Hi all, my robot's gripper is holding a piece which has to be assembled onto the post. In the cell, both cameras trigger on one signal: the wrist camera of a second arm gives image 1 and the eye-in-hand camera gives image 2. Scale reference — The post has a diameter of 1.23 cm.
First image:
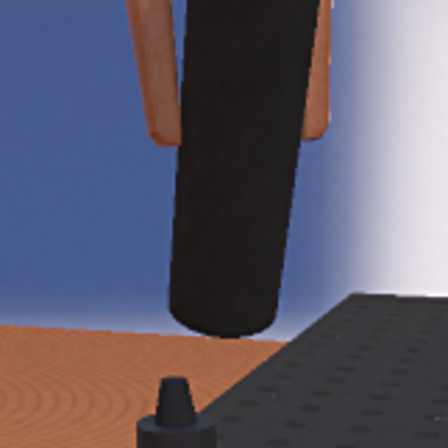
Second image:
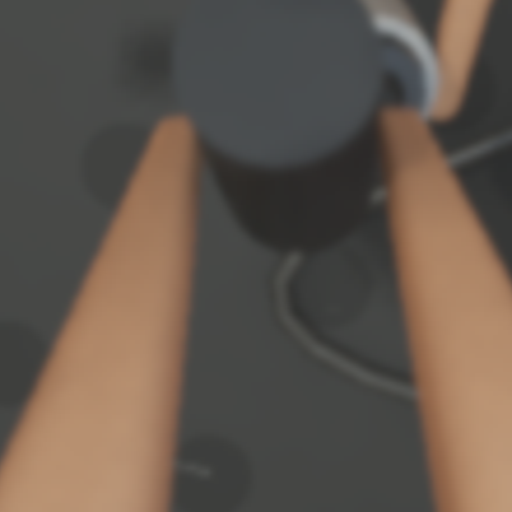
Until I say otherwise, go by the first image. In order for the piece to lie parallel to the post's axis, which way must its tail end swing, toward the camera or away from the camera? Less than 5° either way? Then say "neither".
away
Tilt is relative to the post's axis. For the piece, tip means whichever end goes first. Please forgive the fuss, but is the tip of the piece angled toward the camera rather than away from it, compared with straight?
No
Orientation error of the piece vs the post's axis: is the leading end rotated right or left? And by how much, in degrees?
left, 6.0°
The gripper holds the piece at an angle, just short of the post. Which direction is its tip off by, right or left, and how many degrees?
Left, 6.0 degrees
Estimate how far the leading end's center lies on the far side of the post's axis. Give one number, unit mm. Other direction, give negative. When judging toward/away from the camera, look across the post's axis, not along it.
8.3
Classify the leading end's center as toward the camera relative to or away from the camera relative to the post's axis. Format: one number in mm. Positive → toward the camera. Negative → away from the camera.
-8.3
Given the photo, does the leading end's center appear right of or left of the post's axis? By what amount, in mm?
right, 7.2 mm
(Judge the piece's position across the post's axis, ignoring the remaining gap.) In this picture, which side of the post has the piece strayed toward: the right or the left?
It has strayed toward the right.
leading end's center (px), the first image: [222, 310]
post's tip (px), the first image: [173, 379]
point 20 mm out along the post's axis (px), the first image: [167, 229]
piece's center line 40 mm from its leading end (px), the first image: [251, 14]
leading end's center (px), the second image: [299, 179]
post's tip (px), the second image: [380, 103]
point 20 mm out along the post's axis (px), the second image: [390, 138]
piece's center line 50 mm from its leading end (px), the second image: [280, 73]
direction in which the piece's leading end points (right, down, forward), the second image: [-0.04, 0.23, 0.97]
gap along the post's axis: 7.8 mm
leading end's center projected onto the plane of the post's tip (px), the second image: [299, 164]
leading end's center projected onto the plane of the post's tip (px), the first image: [223, 364]
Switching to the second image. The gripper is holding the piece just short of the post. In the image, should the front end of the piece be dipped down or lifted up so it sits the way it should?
up
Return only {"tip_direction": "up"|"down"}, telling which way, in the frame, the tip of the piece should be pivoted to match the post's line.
{"tip_direction": "up"}
